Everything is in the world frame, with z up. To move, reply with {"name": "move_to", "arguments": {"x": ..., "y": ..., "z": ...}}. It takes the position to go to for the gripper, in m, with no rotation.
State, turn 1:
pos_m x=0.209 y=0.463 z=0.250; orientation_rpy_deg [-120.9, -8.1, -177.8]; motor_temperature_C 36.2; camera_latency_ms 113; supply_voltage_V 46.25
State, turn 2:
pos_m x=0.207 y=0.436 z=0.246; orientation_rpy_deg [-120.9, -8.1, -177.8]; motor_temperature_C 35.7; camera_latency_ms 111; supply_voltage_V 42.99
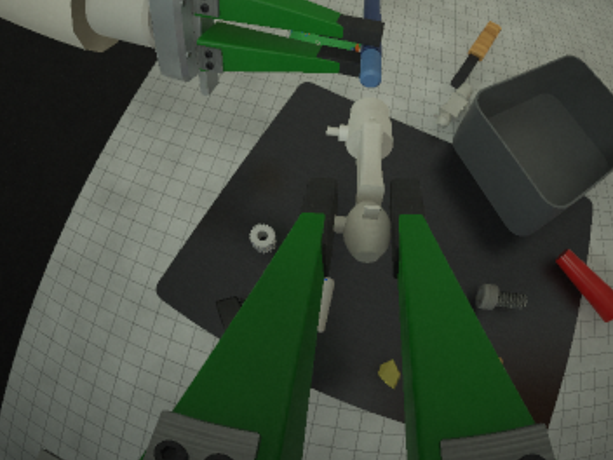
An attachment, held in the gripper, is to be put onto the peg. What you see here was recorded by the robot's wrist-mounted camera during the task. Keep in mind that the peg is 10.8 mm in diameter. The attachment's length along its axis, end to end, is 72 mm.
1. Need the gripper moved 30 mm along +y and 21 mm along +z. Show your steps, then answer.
Now at x=0.207 y=0.436 z=0.246
Move by x=0.000 y=0.030 z=0.021
x: 0.207 + 0.000 = 0.207
y: 0.436 + 0.030 = 0.466
z: 0.246 + 0.021 = 0.267
Answer: {"name": "move_to", "arguments": {"x": 0.207, "y": 0.466, "z": 0.267}}
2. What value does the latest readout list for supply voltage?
42.99 V
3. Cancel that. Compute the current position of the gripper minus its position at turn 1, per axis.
x=-0.002 y=-0.027 z=-0.004
